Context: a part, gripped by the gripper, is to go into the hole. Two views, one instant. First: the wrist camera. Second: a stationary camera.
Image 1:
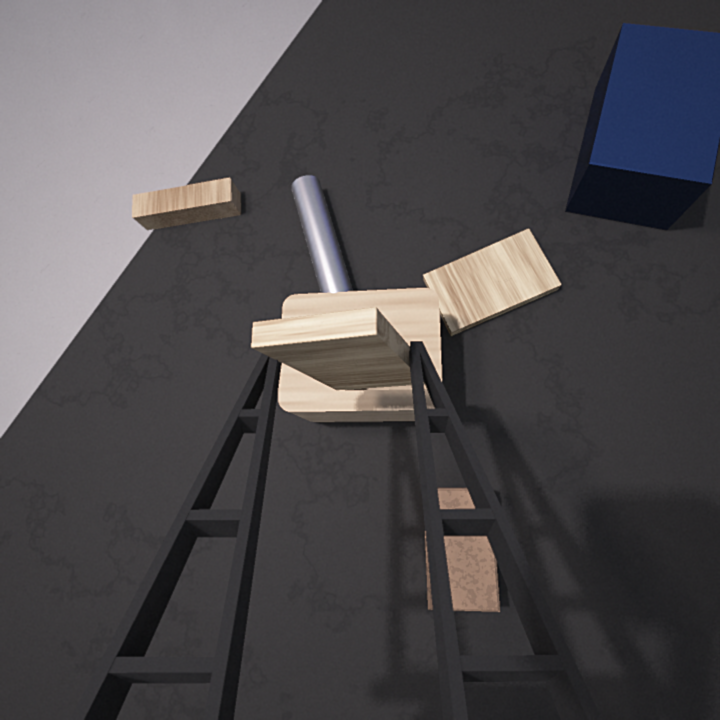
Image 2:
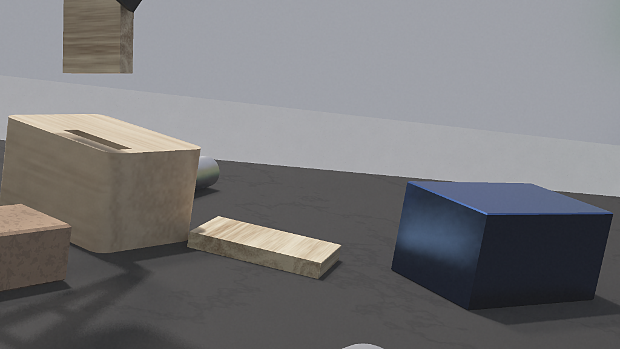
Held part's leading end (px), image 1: [380, 378]
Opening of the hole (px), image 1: [386, 380]
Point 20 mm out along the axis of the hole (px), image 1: [381, 370]
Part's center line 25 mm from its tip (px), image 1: [356, 361]
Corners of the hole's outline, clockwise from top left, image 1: [345, 372], [427, 370], [428, 388], [345, 390]
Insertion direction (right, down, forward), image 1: [0.15, 0.23, 0.96]
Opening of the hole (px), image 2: [96, 139]
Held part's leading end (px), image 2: [97, 73]
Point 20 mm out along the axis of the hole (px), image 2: [102, 91]
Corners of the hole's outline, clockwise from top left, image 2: [62, 130], [77, 129], [132, 148], [117, 149]
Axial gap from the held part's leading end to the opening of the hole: 27.4 mm
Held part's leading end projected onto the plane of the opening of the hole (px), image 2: [89, 139]
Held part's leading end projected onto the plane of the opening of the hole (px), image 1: [387, 391]
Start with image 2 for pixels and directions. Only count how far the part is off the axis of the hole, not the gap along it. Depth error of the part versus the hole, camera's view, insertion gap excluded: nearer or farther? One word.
nearer
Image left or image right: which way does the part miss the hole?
Image left
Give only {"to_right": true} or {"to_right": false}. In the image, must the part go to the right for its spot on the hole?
{"to_right": true}
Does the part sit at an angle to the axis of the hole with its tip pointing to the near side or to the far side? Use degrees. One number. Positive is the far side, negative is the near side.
-9
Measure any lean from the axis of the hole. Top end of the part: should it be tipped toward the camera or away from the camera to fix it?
toward
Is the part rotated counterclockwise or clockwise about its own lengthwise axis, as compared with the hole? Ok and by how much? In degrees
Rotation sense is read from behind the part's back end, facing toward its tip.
0°
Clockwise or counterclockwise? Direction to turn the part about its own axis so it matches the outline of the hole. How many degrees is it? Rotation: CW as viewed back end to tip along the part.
0°
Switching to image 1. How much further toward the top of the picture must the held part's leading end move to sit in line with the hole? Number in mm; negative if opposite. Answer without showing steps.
4.4
